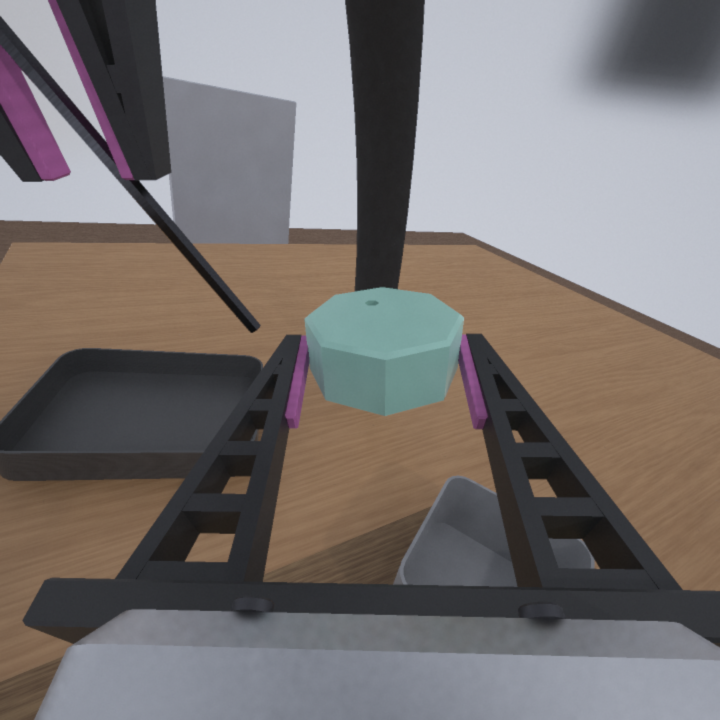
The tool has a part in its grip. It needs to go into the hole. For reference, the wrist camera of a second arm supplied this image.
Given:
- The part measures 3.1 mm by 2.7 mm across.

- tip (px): (255, 329)
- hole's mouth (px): (371, 303)
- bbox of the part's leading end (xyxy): [250, 324, 261, 333]
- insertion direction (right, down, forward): [0.02, 0.86, 0.51]
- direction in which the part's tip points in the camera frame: [0.51, 0.71, 0.49]
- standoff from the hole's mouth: 3.2 mm
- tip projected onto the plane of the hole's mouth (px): (257, 341)
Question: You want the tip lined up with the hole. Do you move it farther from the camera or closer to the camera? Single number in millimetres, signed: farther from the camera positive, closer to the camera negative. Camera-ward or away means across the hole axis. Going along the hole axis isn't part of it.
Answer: 17.2
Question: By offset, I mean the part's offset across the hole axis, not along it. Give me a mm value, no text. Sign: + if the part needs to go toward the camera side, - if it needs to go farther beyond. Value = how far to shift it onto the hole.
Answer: -17.2
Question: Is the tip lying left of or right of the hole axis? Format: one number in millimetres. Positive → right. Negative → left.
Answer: -28.2
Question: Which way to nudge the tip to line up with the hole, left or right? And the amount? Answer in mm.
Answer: 28.2 mm right
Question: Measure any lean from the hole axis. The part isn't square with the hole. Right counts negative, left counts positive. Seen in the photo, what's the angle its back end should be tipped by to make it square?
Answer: -29°
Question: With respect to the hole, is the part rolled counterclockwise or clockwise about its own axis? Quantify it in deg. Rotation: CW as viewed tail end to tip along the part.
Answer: Unclear from this view: probably between 5° clockwise and 28° counterclockwise. A closer look or another angle would help.
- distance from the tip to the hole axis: 33.1 mm
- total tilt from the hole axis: 29°
